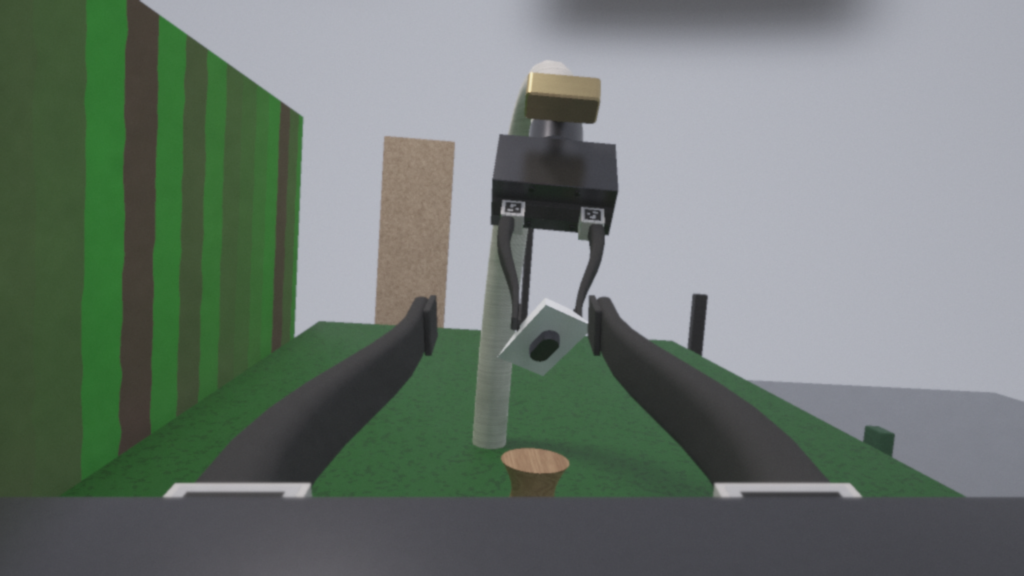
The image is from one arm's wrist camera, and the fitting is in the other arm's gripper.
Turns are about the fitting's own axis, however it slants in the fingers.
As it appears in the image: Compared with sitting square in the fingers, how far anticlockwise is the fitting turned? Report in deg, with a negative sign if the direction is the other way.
-27

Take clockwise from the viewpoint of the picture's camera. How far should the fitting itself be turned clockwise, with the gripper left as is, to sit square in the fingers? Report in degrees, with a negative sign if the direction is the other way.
-27

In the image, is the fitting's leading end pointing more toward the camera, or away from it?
toward
